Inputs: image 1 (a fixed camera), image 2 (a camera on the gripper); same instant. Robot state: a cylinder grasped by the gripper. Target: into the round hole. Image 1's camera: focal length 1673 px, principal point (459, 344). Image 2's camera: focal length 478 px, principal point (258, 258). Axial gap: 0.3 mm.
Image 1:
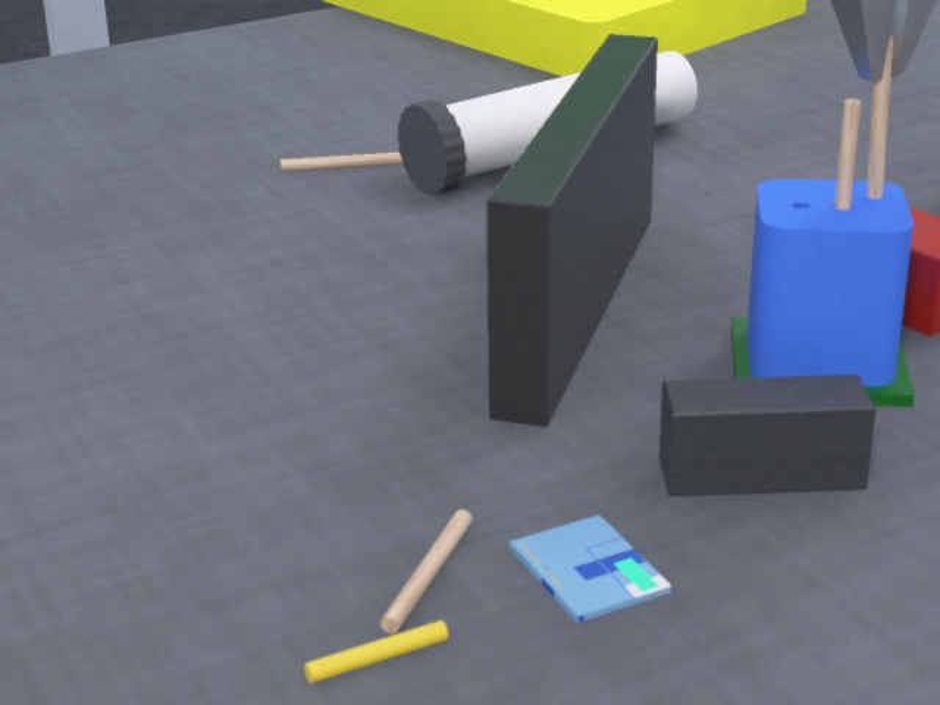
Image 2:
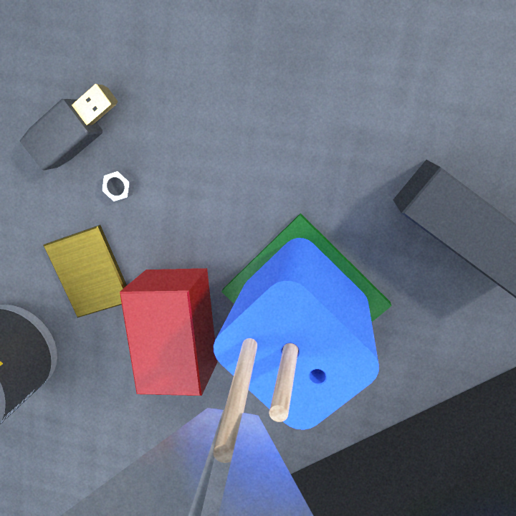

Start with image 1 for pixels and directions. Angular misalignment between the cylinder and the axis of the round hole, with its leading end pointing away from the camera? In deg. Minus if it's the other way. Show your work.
If it were straight, the cylinder would be seen about 68° from end-on
It's seen about 65° from end-on
Its back end leans 68 - 65 = 3° toward the camera, so its leading end points away from the camera
So: 3
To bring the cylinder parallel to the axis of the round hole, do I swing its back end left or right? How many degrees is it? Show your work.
Leading end at (874, 195)
30 mm back along its center line: (881, 89)
If it were straight, that would be at (886, 88)
The difference has a component of 4.6 px left
At about 3.98 px/mm, that's 4.6 / 3.98 = 1.2 mm
Its back end leans asin(1.2 / 30) = 2° that way, so its leading end points right
So: 2 deg right
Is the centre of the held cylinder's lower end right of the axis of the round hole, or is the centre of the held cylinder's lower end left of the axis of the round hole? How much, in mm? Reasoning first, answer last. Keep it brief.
Leading end at (874, 195), round hole at (801, 204)
Gap along the axis ≈ 0.3 mm
Pushed straight in, it lands at (874, 196)
Its miss has a component of 72.2 px right
Scale that way ≈ 3.85 px/mm
Offset = 72.2 / 3.85 = 18.8 mm
So: 18.8 mm right
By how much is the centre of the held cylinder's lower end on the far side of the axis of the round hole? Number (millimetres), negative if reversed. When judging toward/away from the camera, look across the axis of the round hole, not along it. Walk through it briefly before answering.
Image 1: leading end at (874, 195), round hole at (801, 204)
Image 2: leading end at (249, 345), round hole at (317, 377)
Let g be the gap along the axis, d the offset away from image 1's camera, and s the offset to the right in image 1
s ≈ 18.8 mm
In image 1 it looks 3.7 mm out along the axis: 0.92 g + 0.39 d - 0.01 s = 3.7
In image 2 it looks -19.3 mm across the axis (right is positive): -0.76 d - 0.65 s = -19.3
Solving: g = 0.3 mm, d = 9.3 mm
So: 9.3
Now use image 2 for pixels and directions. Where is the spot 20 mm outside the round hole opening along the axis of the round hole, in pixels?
(314, 420)
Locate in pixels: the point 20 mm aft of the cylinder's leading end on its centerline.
(240, 384)
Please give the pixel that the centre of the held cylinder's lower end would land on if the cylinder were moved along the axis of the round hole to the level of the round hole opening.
(250, 344)
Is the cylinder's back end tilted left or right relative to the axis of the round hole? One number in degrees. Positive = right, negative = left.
3
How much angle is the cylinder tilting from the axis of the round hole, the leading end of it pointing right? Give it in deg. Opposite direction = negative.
-3
